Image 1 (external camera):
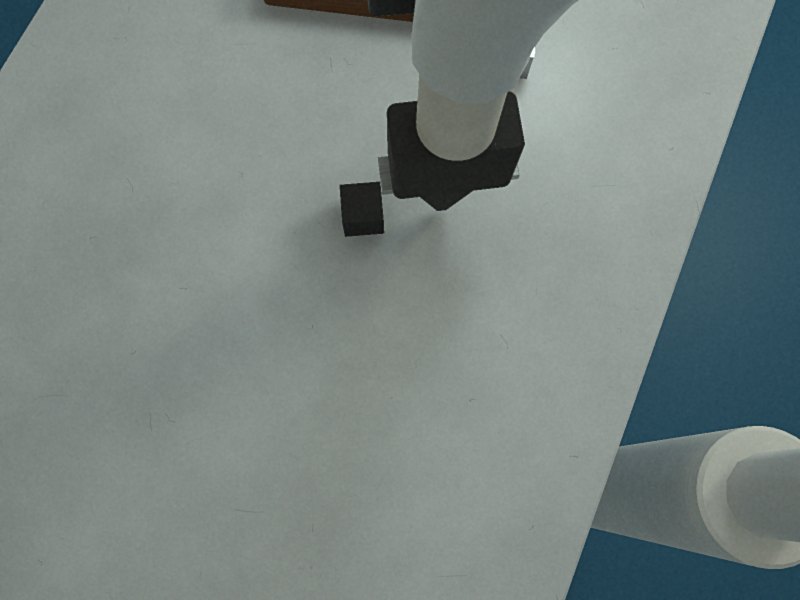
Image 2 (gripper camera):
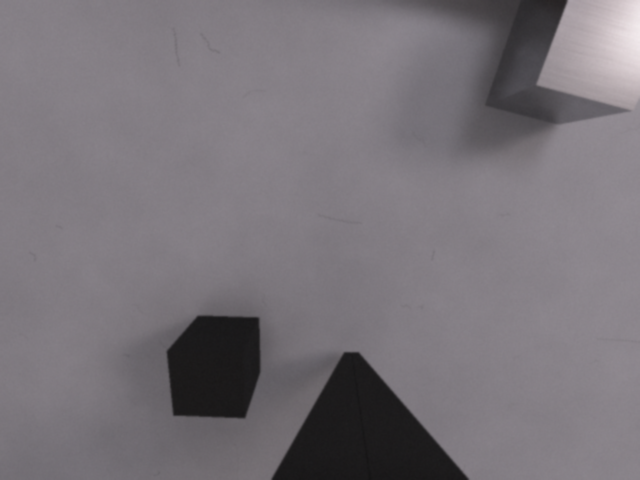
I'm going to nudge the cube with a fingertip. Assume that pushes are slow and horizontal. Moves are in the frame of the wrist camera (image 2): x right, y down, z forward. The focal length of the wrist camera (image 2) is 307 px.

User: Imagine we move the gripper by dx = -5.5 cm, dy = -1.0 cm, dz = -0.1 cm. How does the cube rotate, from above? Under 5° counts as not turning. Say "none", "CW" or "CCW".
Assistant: CCW

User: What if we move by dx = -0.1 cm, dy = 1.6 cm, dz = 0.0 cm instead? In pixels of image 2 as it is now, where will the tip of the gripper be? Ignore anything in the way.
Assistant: (349, 391)

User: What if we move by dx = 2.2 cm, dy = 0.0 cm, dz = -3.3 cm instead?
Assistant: (424, 391)

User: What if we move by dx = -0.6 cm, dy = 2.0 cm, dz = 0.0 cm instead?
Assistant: (338, 399)

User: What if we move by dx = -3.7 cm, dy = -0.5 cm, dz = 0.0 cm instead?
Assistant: (270, 344)
